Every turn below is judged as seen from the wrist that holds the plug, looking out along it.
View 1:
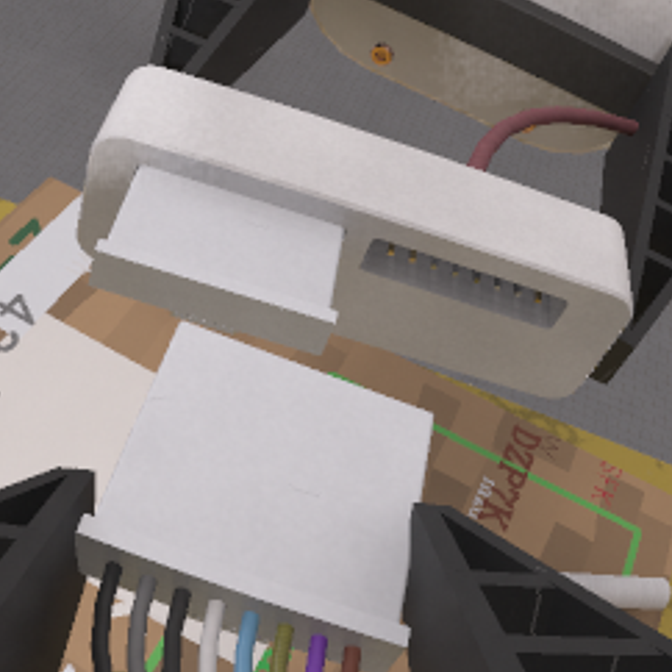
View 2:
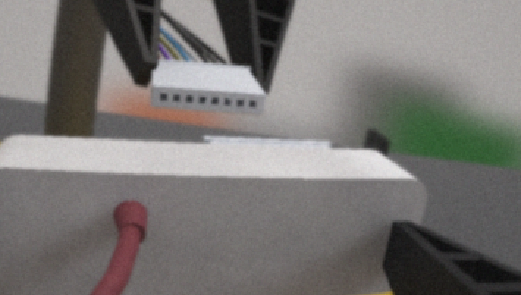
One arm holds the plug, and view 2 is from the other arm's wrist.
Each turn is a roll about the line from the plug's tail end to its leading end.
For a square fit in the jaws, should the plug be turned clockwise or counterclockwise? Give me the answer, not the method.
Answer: counterclockwise
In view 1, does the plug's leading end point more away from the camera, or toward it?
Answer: away
